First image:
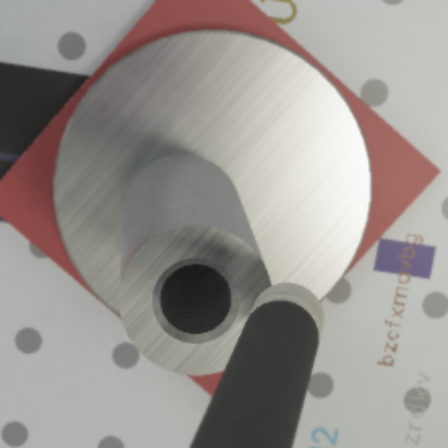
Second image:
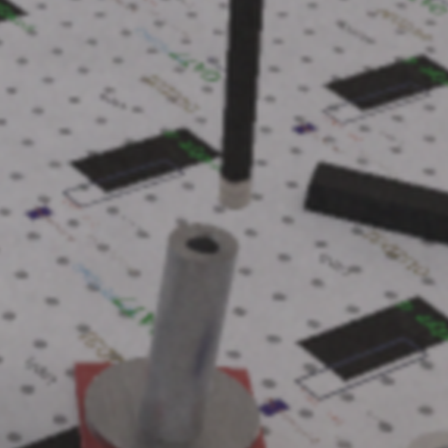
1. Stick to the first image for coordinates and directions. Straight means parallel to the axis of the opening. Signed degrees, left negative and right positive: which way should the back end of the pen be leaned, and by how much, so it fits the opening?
+10.0°
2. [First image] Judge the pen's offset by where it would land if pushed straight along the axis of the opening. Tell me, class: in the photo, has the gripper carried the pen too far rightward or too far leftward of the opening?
It has carried it too far rightward.
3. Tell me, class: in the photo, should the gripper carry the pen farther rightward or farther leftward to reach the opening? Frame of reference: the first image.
It should carry it farther leftward.
